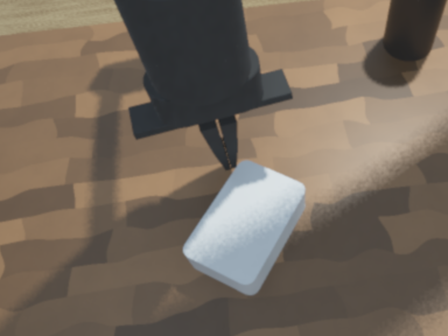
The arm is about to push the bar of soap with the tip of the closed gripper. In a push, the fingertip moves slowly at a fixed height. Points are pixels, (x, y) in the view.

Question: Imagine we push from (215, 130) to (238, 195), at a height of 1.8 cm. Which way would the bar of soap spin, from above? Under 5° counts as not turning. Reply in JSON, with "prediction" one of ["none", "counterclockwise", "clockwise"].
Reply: {"prediction": "clockwise"}
